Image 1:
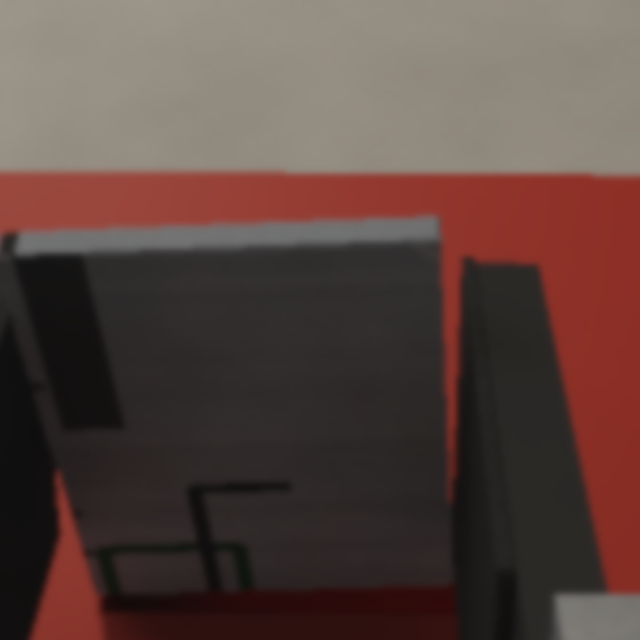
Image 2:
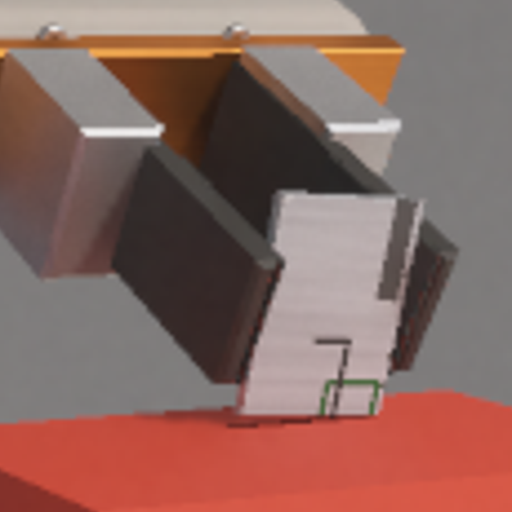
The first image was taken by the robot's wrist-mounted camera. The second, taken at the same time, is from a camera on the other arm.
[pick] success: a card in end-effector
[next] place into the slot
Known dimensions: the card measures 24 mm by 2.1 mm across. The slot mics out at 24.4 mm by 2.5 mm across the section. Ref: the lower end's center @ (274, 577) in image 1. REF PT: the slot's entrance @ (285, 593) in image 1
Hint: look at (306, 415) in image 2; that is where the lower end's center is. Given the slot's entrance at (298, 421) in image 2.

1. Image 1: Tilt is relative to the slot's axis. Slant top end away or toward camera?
toward
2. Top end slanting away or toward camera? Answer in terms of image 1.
away
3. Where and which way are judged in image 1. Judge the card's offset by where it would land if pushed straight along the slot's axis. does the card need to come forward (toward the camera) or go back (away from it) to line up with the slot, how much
forward, 0.7 mm
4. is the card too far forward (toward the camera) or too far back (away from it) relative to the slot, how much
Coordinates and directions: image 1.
too far back, 0.7 mm
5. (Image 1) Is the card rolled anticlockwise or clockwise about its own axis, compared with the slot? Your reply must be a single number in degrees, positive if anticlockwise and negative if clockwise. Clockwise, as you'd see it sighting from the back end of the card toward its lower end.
-0.2
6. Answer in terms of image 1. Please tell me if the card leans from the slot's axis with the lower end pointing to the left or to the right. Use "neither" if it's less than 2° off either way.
Right
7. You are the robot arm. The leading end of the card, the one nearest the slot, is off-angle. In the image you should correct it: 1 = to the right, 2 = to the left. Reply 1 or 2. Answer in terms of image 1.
2
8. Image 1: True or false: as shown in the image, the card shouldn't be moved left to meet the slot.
True
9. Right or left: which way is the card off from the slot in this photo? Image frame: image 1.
It's off to the left.
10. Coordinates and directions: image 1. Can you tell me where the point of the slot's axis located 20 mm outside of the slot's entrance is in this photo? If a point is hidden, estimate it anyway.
(275, 425)
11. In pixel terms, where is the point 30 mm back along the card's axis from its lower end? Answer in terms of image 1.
(221, 262)
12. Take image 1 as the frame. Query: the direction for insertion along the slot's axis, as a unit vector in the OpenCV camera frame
[-0.01, 0.66, 0.75]
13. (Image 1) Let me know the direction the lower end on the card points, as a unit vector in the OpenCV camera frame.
[0.05, 0.72, 0.69]
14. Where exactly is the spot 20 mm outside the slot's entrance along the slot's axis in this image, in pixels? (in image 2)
(311, 284)
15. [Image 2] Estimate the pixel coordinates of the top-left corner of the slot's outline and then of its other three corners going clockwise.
(223, 425), (362, 414), (373, 417), (233, 428)
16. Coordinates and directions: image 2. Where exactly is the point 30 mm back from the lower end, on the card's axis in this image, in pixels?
(348, 210)
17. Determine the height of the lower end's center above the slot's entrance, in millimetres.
1.0 mm
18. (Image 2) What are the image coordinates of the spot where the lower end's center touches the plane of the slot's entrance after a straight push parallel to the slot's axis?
(305, 421)
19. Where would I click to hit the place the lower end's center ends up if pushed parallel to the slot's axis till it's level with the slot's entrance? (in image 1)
(275, 584)
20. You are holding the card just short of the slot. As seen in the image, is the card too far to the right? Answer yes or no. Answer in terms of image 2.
Yes
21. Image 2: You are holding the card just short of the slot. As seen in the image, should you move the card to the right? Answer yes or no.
No
